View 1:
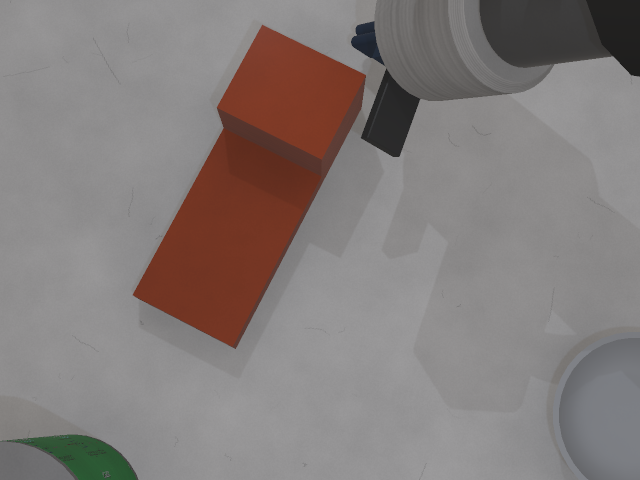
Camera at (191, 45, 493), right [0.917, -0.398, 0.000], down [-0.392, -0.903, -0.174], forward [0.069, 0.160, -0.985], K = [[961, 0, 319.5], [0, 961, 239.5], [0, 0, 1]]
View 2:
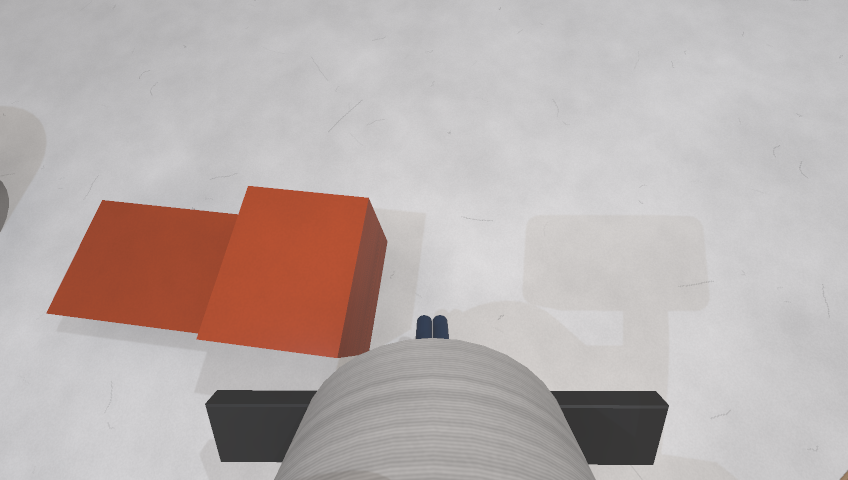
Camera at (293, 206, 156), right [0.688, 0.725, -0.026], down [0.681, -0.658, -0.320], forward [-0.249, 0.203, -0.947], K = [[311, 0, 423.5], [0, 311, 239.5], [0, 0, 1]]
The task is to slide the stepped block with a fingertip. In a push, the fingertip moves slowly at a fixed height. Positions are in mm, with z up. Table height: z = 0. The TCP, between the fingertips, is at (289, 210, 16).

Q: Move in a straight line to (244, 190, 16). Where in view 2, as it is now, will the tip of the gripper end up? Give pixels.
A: (332, 288)

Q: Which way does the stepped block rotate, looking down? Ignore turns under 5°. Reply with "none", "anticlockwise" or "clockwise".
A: none

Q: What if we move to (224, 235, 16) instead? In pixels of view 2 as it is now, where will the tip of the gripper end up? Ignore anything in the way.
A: (378, 198)

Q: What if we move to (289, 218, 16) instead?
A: (445, 318)

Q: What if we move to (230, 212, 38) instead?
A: (337, 217)
